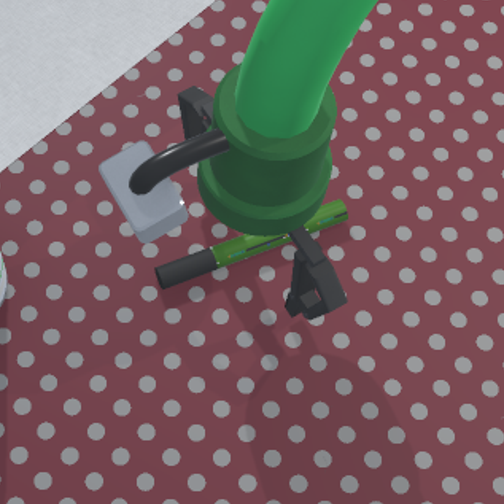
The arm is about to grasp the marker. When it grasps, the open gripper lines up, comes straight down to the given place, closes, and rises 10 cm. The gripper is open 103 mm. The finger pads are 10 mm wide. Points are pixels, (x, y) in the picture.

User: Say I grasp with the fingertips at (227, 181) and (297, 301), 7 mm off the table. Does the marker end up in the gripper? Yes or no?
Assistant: Yes
